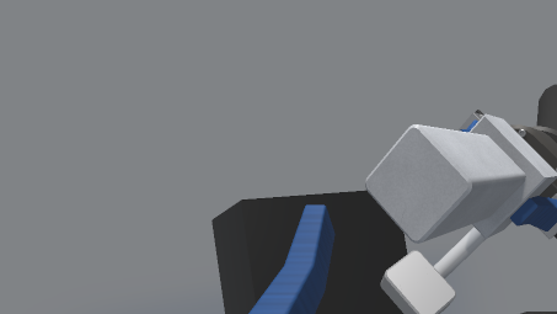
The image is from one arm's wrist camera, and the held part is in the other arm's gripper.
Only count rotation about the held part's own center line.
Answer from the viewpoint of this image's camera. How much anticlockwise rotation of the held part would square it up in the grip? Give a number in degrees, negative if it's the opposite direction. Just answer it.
1
